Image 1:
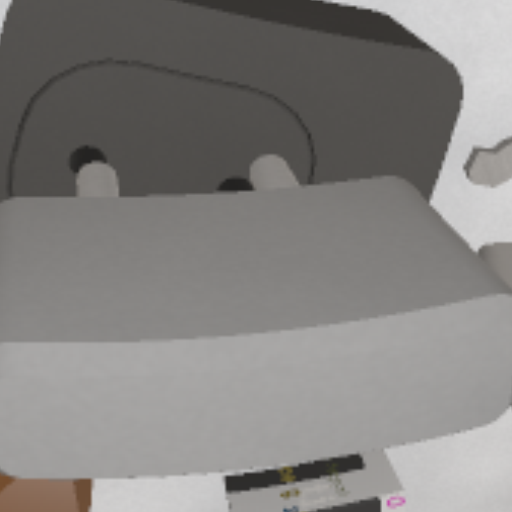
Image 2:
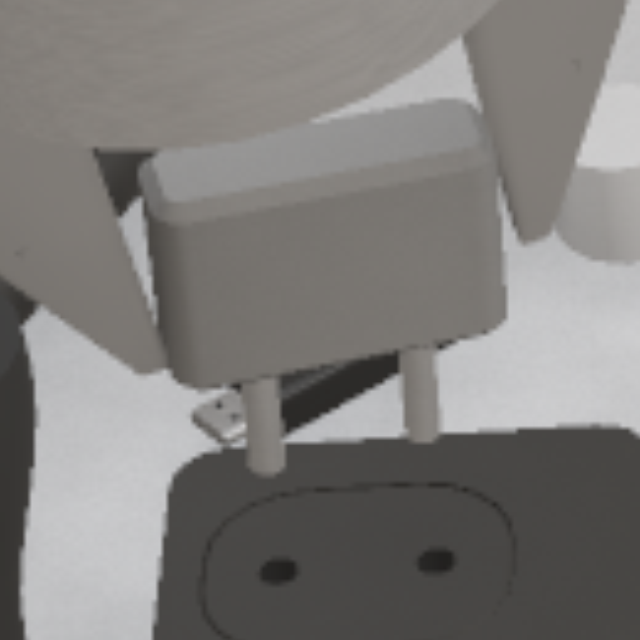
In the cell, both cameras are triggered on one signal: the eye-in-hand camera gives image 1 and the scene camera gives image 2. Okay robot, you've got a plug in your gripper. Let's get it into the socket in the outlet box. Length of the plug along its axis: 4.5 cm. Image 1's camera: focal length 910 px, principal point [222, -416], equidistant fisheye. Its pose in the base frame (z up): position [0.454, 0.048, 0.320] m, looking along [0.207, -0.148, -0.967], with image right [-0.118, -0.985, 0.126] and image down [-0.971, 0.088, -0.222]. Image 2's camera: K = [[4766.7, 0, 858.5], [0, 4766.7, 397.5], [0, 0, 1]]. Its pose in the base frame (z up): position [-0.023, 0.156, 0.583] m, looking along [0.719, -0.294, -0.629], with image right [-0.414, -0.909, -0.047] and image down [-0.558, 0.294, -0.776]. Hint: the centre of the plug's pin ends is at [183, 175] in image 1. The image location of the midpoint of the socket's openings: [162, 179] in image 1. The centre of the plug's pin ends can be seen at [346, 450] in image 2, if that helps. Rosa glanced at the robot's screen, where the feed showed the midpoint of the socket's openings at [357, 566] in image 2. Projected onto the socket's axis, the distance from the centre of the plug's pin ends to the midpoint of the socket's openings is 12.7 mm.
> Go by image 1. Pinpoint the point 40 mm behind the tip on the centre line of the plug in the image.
[253, 382]

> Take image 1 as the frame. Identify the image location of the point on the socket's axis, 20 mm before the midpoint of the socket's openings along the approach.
[174, 251]

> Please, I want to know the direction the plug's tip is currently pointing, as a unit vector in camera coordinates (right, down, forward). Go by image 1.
[-0.16, 0.21, 0.96]

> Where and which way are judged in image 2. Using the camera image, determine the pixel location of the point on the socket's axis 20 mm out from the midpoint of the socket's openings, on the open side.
[338, 438]

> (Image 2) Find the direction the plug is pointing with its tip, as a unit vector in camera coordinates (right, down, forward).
[0.01, 0.78, 0.63]

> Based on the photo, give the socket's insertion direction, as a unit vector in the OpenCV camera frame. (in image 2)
[0.05, 0.78, 0.63]

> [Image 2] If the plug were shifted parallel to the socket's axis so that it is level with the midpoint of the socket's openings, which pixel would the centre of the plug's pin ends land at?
[358, 531]

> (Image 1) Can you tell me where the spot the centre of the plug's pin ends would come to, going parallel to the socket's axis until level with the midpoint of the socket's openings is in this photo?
[174, 135]

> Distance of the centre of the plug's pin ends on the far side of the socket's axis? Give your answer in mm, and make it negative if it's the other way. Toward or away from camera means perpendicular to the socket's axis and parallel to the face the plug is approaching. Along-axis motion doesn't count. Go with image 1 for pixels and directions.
-6.0

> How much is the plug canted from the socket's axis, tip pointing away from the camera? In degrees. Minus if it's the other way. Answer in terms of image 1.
-1

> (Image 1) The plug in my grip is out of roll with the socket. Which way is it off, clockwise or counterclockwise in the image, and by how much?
Counterclockwise, by 15°.

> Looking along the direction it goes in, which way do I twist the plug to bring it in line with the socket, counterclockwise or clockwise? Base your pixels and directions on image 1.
Twist it 15° clockwise.

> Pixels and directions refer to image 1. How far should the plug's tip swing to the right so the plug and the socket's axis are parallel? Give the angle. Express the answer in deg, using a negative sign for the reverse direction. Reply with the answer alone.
2

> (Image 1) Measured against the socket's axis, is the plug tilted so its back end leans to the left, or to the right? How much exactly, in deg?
Right, 2°

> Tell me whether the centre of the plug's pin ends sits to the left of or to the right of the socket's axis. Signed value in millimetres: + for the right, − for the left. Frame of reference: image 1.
2.5

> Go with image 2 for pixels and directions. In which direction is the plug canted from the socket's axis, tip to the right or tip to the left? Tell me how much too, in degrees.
Left, 2°

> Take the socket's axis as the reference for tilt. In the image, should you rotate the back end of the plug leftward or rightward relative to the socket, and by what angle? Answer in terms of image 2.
Leftward, 2°

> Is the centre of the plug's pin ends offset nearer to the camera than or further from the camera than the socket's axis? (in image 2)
Further

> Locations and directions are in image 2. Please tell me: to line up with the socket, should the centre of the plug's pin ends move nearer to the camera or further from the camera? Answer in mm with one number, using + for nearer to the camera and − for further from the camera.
6.5
